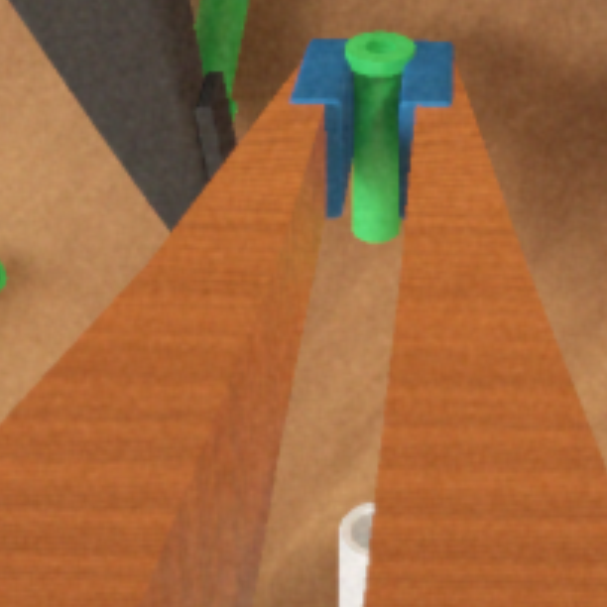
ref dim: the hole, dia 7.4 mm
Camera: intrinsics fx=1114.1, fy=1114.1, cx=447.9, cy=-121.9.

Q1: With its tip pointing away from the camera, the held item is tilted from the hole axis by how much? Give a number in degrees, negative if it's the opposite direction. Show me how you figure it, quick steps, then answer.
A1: Tip at (376, 228)
20 mm back along its center line: (379, 100)
If it were straight, that would be at (377, 95)
The difference has a component of 4.3 px towards the camera
At about 3.13 px/mm, that's 4.3 / 3.13 = 1.4 mm
Its back end leans asin(1.4 / 20) = 4° that way, so its tip points away from the camera
Answer: +4
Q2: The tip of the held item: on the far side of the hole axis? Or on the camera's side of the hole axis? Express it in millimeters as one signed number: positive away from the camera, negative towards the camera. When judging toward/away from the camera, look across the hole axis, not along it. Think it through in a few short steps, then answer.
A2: Tip at (376, 228), hole at (375, 528)
Gap along the axis ≈ 50.4 mm
Pushed straight in, it lands at (375, 529)
Its miss has a component of 0.5 px towards the camera
Scale that way ≈ 5.31 px/mm
Offset = 0.5 / 5.31 = 0.1 mm
Answer: -0.1
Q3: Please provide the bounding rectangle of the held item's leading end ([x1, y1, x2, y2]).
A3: [352, 213, 400, 242]
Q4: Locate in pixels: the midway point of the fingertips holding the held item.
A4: (381, 92)
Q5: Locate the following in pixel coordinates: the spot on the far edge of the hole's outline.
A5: (375, 509)
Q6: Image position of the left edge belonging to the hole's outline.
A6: (351, 529)
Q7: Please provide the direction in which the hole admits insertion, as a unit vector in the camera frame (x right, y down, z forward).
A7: [-0.02, 0.97, 0.23]
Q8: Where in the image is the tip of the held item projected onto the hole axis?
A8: (376, 227)
